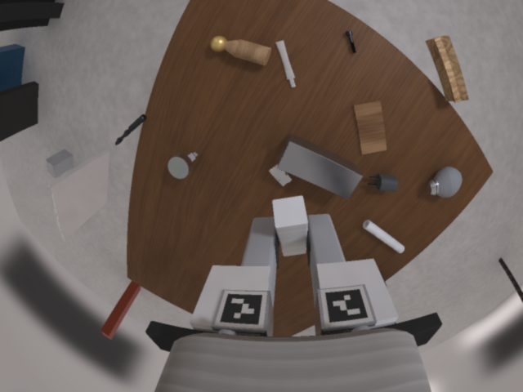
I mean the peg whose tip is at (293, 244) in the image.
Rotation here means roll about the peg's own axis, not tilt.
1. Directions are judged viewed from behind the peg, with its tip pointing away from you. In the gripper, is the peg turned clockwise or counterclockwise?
counterclockwise
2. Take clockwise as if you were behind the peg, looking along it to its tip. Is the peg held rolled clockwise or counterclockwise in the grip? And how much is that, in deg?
counterclockwise, 5°
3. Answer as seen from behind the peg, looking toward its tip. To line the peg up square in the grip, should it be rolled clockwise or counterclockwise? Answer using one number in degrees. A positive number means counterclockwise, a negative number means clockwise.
-5
